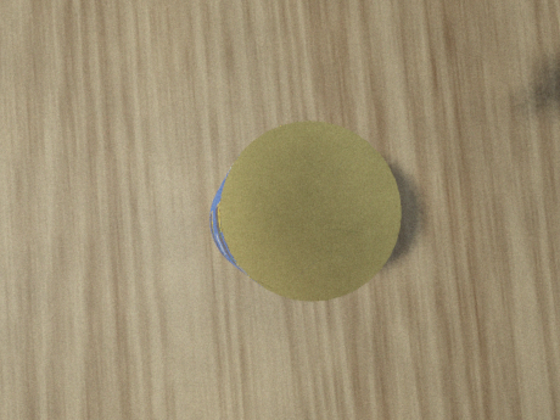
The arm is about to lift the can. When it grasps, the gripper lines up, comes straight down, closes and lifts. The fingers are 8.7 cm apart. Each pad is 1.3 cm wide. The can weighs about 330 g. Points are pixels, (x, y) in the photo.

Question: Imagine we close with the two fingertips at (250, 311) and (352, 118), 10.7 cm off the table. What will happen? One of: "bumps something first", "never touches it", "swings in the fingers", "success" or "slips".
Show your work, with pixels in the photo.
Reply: Way in: clear.
The fingers overlap it by 1.5 cm from their tips.
Width at the pads: 6.5 cm
Once gripped, the pads press on it head-on.
Weight: about 330 g
Center of mass: (281, 216), 0.1 cm horizontally from the middle of where it's gripped
The pads can hold that.
Answer: success
